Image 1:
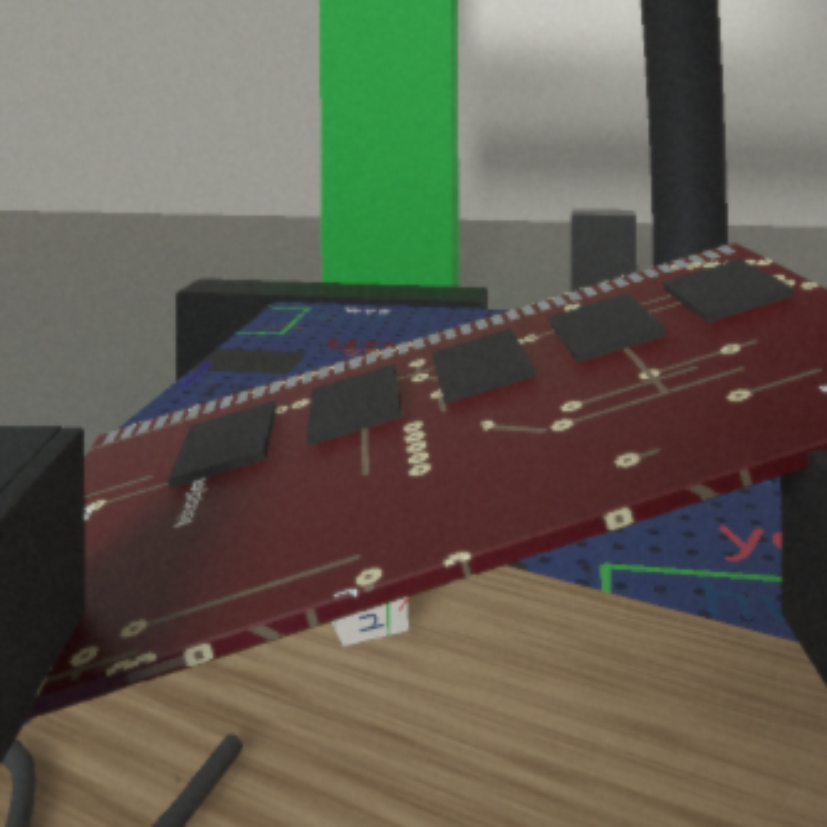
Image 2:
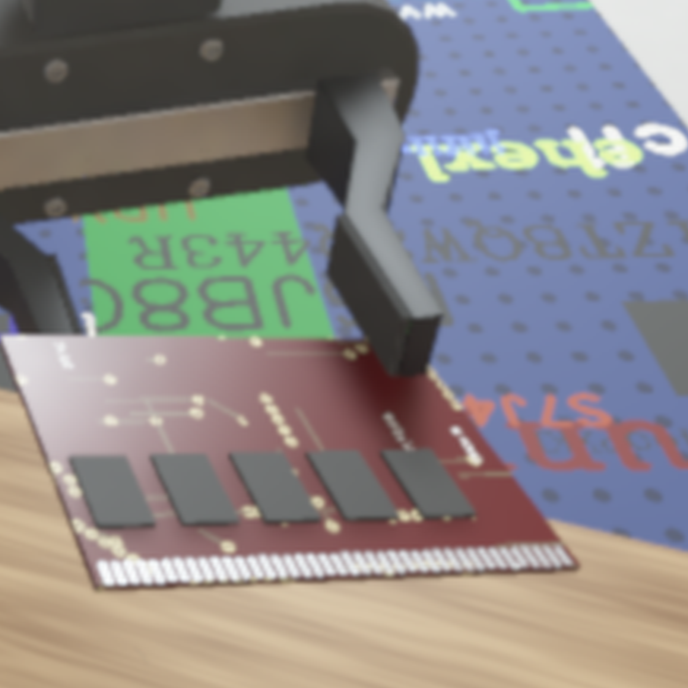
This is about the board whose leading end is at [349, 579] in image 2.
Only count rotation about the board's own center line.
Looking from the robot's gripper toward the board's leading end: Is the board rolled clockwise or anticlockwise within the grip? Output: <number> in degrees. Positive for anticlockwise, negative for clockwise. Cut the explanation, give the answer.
15
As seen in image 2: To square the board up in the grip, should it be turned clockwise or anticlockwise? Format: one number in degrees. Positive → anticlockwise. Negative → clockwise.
15
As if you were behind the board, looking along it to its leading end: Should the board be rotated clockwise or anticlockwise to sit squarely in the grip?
clockwise
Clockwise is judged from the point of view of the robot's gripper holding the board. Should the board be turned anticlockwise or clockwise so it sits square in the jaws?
clockwise
